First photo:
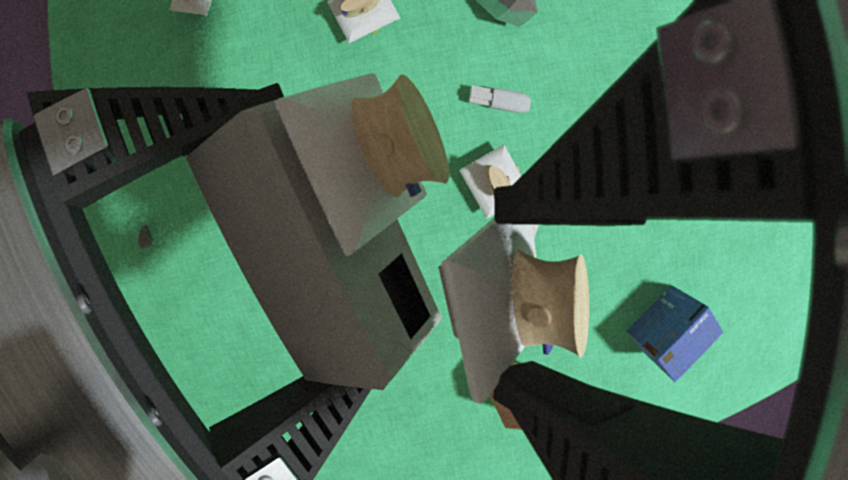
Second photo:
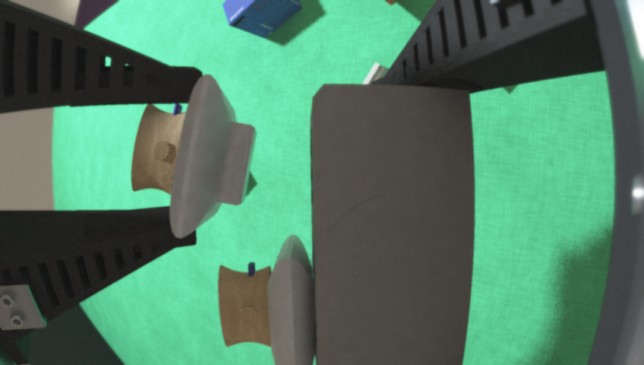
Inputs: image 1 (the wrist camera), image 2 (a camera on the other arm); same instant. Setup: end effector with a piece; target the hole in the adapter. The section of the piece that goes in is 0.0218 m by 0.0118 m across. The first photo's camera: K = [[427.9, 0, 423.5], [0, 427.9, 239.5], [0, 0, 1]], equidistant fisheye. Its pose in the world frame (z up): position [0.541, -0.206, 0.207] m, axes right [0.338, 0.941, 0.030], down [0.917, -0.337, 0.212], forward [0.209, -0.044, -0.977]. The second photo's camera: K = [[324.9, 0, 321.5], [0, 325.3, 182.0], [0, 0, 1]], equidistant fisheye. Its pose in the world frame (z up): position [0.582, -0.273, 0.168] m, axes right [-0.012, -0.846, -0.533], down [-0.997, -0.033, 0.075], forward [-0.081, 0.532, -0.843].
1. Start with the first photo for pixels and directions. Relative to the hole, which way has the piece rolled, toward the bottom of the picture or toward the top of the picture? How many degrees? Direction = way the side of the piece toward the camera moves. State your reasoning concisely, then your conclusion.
Across its leading end, its midline runs from x=450, y=256 to x=464, y=323
Matched to the hole, that would run from x=449, y=256 to x=464, y=322
So it's rolled about 2° toward the top of the picture
=> 2° up
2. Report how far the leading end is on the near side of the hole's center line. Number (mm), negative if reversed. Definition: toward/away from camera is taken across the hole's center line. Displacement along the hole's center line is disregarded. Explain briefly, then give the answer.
The first photo: leading end at x=457, y=291, hole at x=406, y=296
The second photo: leading end at x=249, y=166, hole at x=311, y=165
Let g be the gap along the axis, d the offset away from the first photo's camera, and s the offset downward in the first photo
s ≈ -0.1 mm
In the first photo it looks 13.5 mm out along the axis: 0.76 g + 0.65 d = 13.5
In the second photo it looks 17.6 mm out along the axis: 1.0 g + 0.02 d - 0.01 s = 17.6
Solving: g = 17.6 mm, d = 0.2 mm
=> -0.2
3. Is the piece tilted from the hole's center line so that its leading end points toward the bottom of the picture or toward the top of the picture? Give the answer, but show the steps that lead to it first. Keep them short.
Leading end at x=457, y=291
30 mm back along its center line: x=567, y=307
If it were straight, that would be at x=566, y=279
The difference has a component of 28.0 px toward the bottom of the picture
At about 4.4 px/mm, that's 28.0 / 4.4 = 6.4 mm
Its rear end leans asin(6.4 / 30) = 12° that way, so its leading end points toward the top of the picture
=> up
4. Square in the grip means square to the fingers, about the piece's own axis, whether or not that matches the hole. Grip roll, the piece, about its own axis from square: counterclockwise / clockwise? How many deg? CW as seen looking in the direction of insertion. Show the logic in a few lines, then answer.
Across its leading end, its midline runs from x=450, y=256 to x=464, y=323
Square in the fingers, that would run from x=458, y=251 to x=456, y=329
So it's rolled about 22° counterclockwise
=> 22° counterclockwise
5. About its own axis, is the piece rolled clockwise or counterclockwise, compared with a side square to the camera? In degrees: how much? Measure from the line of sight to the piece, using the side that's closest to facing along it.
35° counterclockwise
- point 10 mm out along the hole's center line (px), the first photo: x=434, y=293
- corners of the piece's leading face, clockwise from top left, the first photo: x=437, y=266, x=461, y=246, x=474, y=312, x=453, y=335
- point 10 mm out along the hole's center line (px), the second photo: x=275, y=165
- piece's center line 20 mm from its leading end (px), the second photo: x=182, y=154
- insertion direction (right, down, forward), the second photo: [1.00, -0.02, 0.06]
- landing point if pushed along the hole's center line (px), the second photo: x=311, y=165
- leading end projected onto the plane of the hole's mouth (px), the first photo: x=406, y=296
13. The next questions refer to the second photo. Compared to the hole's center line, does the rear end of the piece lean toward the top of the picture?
yes
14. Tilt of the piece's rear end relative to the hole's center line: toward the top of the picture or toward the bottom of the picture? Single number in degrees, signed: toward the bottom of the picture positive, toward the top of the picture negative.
-11
